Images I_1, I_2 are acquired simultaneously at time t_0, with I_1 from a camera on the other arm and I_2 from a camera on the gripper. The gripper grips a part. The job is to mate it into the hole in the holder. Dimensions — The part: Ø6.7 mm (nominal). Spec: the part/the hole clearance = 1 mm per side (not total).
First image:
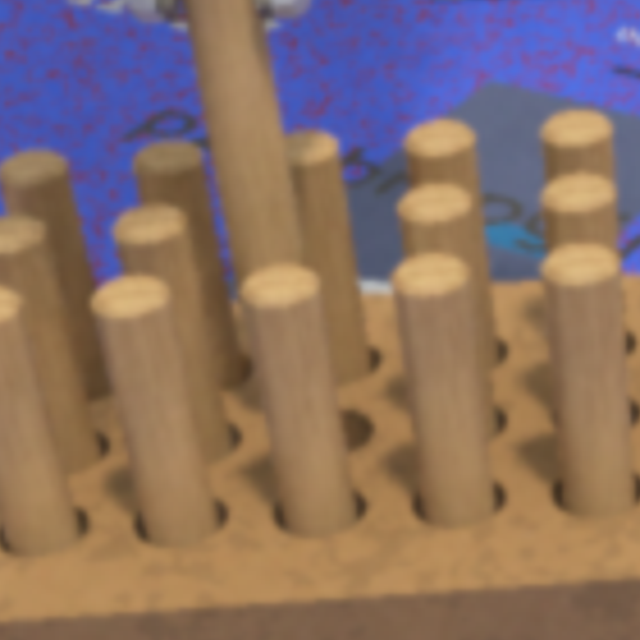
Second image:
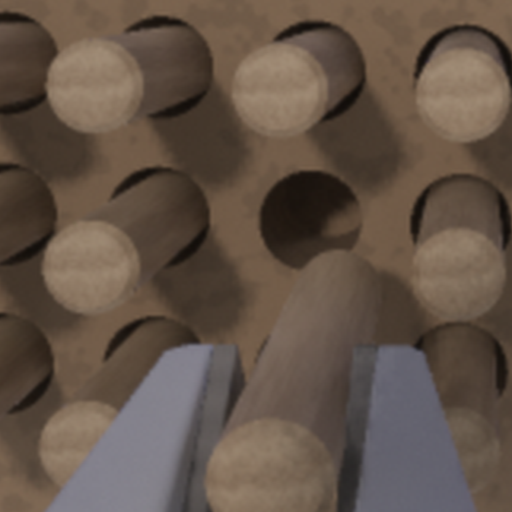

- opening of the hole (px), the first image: (329, 433)
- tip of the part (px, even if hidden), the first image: (276, 310)
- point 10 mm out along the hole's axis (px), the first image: (313, 342)
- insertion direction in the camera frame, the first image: [0.07, 0.75, 0.65]
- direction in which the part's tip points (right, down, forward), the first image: [0.07, 0.78, 0.62]
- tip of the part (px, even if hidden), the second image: (339, 290)
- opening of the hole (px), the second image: (310, 220)
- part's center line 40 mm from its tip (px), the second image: (274, 470)
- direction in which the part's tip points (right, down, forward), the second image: [-0.05, -0.07, 1.00]
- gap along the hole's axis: 12 mm
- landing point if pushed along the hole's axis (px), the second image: (351, 263)
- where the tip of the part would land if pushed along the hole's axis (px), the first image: (295, 415)
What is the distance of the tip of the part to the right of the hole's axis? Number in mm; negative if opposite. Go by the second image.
+3
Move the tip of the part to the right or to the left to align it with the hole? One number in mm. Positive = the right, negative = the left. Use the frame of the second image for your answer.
-3
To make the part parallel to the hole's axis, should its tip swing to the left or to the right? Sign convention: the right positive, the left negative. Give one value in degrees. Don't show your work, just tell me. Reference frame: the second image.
0
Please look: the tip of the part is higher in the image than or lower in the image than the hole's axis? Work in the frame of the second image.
lower
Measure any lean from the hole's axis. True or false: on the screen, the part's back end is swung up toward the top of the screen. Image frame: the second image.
False
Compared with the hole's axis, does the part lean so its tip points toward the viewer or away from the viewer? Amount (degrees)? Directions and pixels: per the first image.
toward, 2°
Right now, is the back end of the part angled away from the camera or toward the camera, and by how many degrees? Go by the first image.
Away from the camera, 2 degrees
